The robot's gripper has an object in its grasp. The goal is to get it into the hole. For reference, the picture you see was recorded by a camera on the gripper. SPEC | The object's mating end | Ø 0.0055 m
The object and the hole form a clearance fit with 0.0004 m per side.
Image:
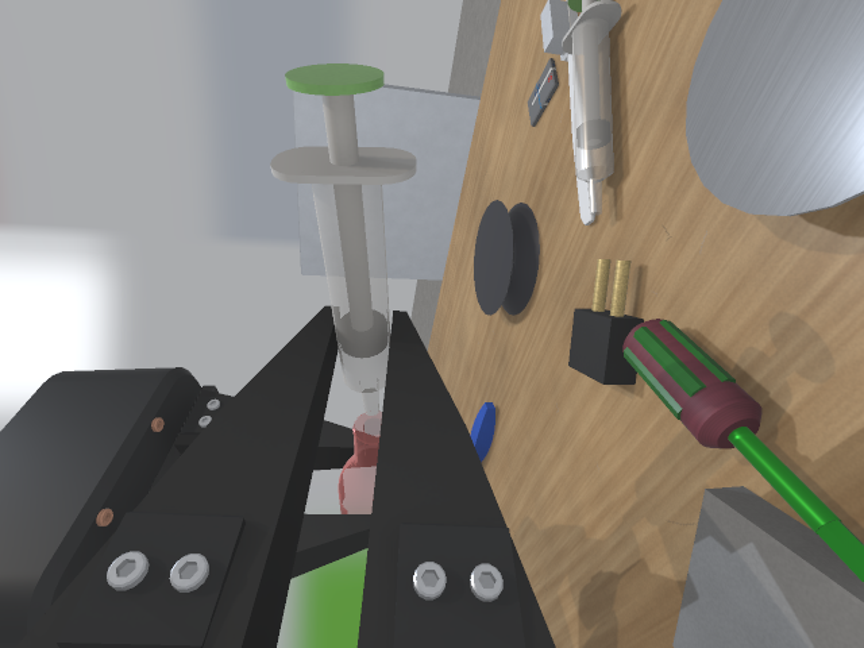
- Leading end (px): (371, 410)
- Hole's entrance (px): (374, 426)
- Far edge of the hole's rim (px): (373, 417)
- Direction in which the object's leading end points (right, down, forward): [-0.02, 0.76, 0.65]
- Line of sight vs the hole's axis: 36°
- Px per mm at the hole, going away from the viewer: 2.8
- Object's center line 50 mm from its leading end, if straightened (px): (369, 275)
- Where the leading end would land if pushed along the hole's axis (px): (372, 412)

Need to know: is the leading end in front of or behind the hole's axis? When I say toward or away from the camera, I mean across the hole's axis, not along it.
Behind

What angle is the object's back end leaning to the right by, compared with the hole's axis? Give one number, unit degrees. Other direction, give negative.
-3

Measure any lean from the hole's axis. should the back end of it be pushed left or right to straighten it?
right
